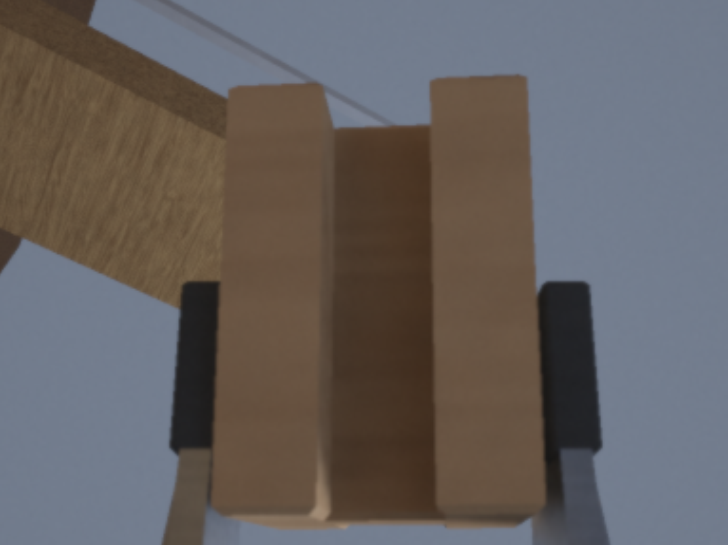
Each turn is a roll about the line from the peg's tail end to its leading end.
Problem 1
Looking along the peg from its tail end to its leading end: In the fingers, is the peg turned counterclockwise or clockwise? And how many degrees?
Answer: 4° counterclockwise

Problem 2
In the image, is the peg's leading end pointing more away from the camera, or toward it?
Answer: away
